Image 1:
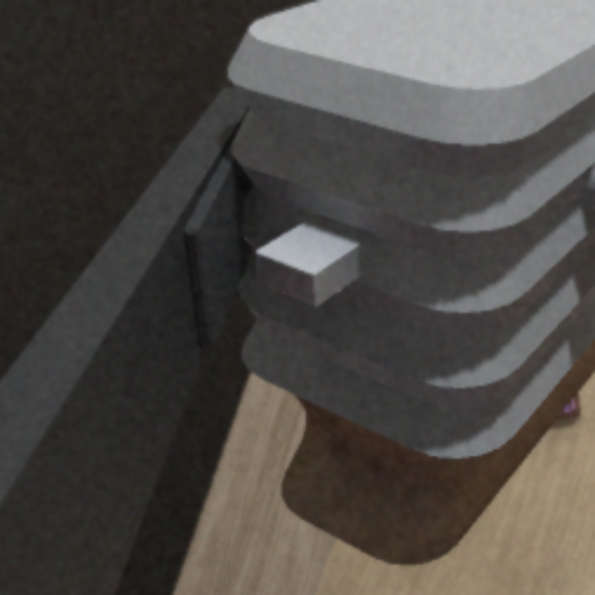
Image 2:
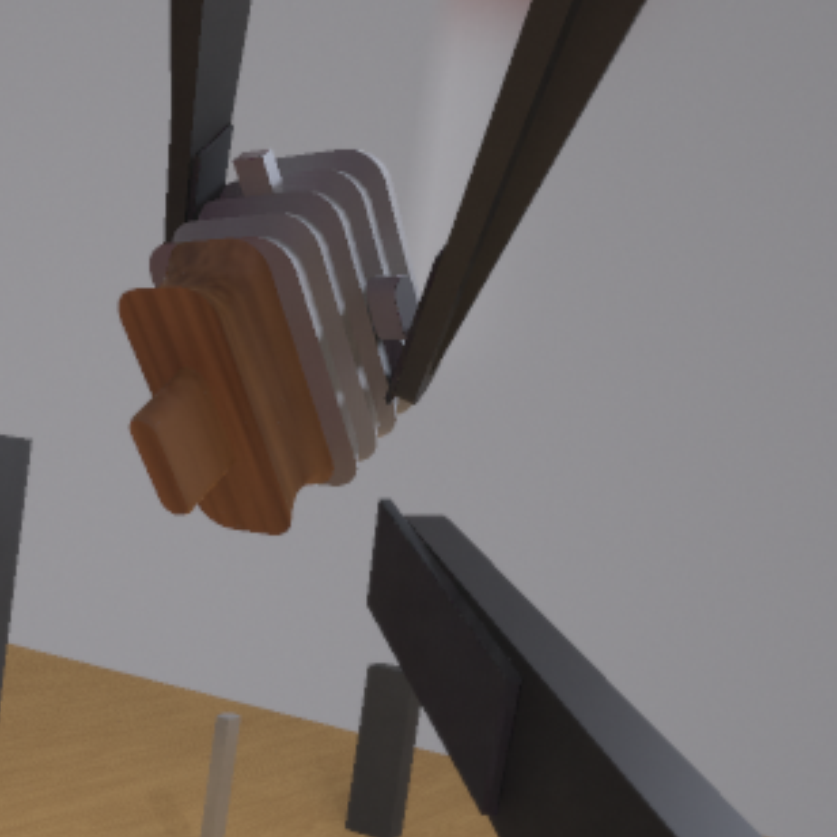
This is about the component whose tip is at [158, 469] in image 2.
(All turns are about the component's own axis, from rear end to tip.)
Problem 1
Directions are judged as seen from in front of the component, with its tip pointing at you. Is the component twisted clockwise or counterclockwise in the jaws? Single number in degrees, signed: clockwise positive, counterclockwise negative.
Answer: -31
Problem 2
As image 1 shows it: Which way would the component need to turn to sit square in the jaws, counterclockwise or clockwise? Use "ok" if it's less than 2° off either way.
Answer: counterclockwise
